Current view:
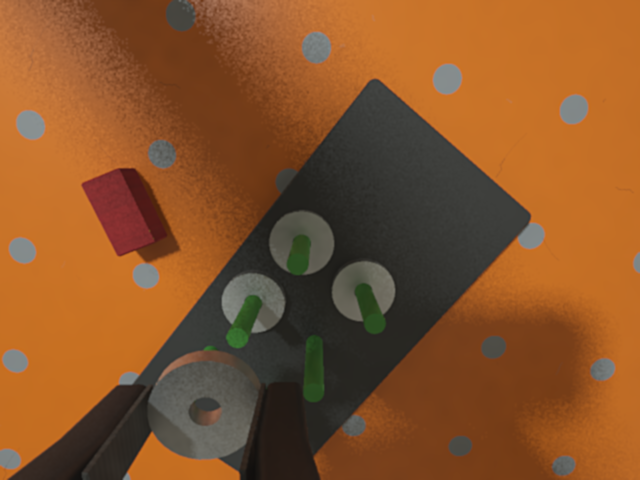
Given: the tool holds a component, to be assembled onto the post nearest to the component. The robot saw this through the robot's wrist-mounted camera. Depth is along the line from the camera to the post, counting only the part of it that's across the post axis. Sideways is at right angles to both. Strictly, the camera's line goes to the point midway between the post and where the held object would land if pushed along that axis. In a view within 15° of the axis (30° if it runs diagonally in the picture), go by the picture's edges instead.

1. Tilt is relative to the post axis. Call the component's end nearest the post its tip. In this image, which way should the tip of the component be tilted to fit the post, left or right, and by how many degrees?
Right, 5 degrees
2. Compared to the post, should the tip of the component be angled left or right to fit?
Right.
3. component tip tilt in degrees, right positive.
-5
